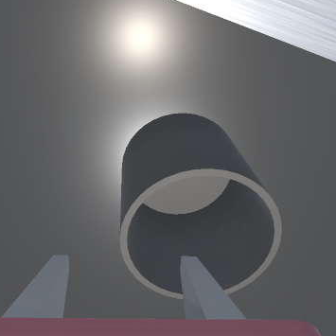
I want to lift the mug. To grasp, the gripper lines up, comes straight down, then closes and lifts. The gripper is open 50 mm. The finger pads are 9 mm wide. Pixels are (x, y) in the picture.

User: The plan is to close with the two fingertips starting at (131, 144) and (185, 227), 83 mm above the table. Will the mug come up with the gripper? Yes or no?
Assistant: No
